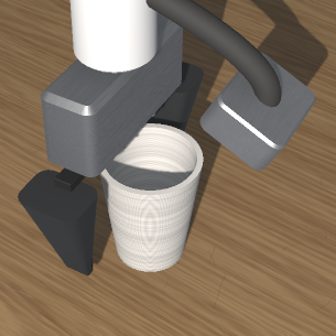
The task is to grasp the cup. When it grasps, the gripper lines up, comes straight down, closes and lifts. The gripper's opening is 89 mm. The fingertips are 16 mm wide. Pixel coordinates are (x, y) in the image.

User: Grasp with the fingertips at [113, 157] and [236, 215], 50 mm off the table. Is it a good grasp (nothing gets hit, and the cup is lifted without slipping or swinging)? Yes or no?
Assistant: Yes
